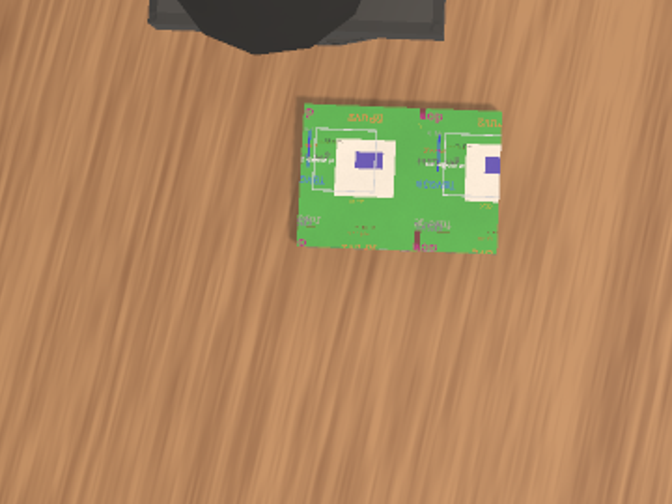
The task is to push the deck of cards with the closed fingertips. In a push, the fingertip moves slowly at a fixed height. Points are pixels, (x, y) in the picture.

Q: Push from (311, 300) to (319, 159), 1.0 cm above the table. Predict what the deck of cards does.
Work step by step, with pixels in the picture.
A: In the picture, it goes mostly up.
The center of mass is at (400, 179).
The push's line passes left of the center of mass.
Pushing up, left of the center of mass, turns it clockwise.
Answer: It slides, and turns clockwise by about 35° (seen from above).
